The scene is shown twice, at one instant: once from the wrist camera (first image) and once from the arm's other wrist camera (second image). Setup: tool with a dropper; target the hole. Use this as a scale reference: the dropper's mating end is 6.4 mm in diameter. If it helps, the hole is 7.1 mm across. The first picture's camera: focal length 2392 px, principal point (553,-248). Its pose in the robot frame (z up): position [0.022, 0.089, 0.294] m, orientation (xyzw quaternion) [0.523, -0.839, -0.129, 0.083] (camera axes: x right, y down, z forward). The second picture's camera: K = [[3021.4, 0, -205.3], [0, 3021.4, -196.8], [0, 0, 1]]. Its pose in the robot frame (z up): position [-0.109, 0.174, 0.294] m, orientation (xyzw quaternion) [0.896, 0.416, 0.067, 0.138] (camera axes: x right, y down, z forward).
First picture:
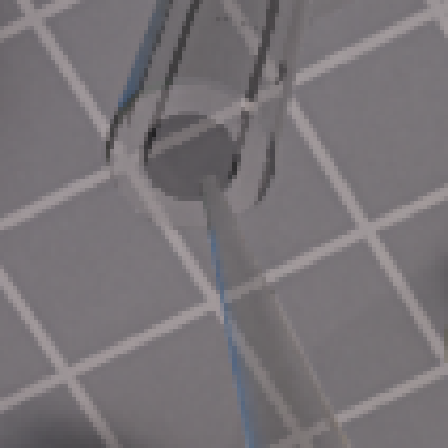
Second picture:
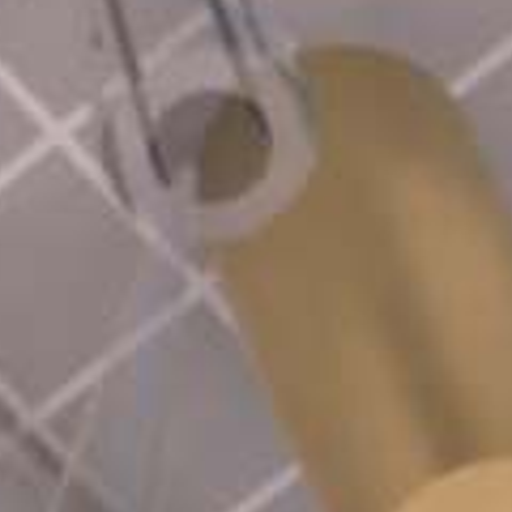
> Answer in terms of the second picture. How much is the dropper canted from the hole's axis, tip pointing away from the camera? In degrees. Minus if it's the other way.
-2
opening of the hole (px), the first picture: (190,157)
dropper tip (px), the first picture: (209,183)
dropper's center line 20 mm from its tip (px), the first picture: (251,312)
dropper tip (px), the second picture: (186,174)
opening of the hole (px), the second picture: (210,147)
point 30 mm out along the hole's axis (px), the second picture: (297,408)
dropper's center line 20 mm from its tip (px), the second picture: (136,380)
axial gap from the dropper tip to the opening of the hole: 3.4 mm
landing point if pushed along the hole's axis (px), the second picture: (178,149)
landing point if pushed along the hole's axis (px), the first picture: (215,161)
